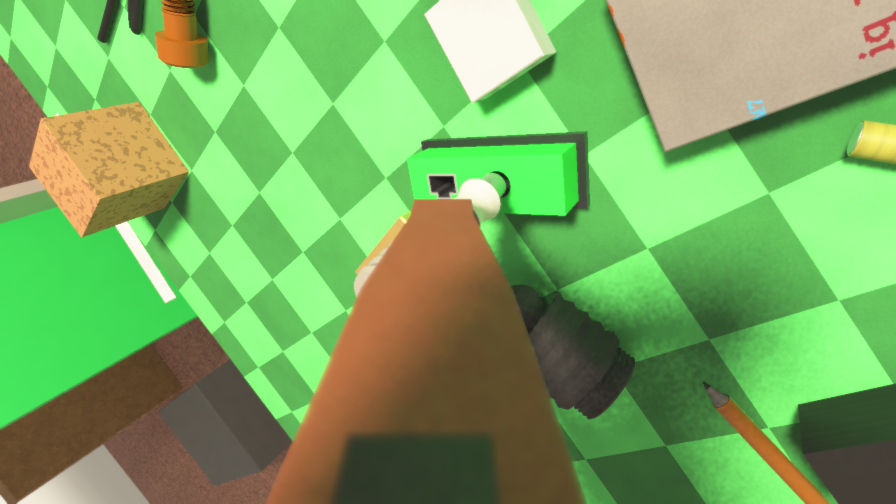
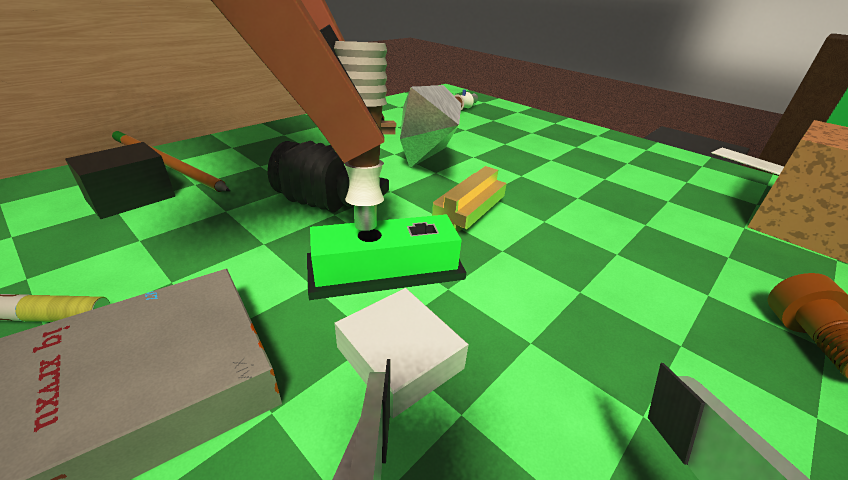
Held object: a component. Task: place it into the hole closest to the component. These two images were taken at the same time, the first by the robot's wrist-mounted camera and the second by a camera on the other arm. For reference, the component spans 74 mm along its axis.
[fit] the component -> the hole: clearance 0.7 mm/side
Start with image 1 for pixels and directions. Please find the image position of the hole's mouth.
[497, 184]
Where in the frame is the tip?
[494, 184]
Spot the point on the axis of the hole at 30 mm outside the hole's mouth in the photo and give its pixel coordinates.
[461, 210]
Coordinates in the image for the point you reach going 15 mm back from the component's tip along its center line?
[476, 202]
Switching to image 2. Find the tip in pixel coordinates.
[365, 226]
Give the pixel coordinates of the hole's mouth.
[369, 235]
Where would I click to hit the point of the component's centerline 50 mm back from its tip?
[362, 110]
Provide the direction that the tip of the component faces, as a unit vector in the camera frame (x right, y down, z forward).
[-0.04, 0.89, 0.45]
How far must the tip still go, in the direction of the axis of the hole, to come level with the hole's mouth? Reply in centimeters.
0.65 cm
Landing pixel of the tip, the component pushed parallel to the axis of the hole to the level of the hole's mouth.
[366, 238]
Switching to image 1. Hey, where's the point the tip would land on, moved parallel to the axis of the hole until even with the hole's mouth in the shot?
[501, 179]
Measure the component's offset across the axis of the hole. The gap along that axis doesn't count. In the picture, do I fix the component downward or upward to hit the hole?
Fix it downward in the picture.
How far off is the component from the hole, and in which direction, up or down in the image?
2.4 mm up
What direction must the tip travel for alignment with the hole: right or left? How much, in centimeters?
Left, 0.16 cm
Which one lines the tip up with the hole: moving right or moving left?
Left
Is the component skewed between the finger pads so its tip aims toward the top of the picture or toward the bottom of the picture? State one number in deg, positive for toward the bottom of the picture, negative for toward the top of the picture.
-7.8
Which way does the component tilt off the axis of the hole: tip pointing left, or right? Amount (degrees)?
Right, 0.2°
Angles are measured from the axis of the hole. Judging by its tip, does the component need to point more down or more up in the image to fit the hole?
down
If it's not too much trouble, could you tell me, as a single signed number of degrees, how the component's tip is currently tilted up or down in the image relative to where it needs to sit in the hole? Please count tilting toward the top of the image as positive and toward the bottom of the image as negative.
+7.8°
